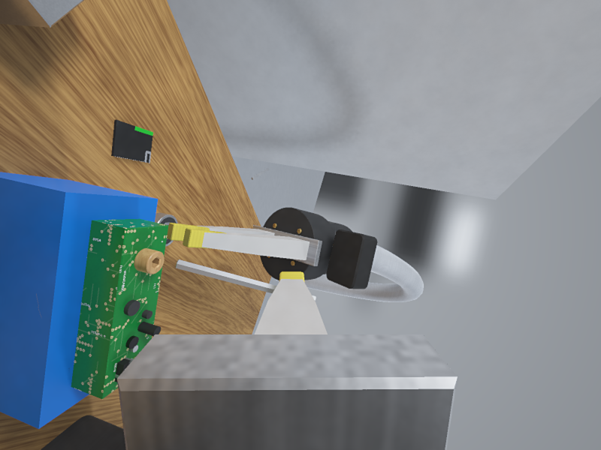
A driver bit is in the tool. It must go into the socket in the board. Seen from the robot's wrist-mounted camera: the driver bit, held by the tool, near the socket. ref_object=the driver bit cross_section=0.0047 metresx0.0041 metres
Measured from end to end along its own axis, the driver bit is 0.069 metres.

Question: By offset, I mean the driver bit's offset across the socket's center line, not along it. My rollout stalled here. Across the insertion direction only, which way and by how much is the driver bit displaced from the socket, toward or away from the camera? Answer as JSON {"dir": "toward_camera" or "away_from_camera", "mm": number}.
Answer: {"dir": "away_from_camera", "mm": 7.1}
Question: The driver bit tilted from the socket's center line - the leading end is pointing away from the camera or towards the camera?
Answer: Towards
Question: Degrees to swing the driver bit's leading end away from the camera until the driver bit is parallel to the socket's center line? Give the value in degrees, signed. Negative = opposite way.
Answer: 21
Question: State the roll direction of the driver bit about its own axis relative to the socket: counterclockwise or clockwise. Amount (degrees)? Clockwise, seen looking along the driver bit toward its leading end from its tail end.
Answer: Unclear from this view: probably between 18 degrees clockwise and 16 degrees counterclockwise. I'd look again from closer, or from another side.
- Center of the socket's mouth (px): [156, 262]
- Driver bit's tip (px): [177, 263]
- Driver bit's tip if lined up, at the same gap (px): [166, 265]
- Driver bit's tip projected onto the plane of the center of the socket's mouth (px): [167, 261]
